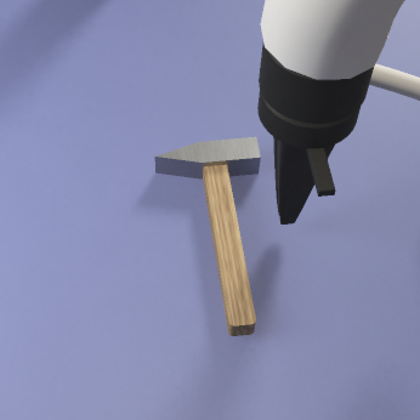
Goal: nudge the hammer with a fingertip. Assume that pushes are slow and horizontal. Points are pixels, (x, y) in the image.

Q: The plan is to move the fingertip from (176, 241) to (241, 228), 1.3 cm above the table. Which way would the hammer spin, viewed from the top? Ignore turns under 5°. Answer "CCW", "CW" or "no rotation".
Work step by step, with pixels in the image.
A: In the image, it goes mostly right.
The center of mass is at (217, 167).
The push's line passes below the center of mass.
Pushing right, below the center of mass, turns it counterclockwise.
Answer: CCW
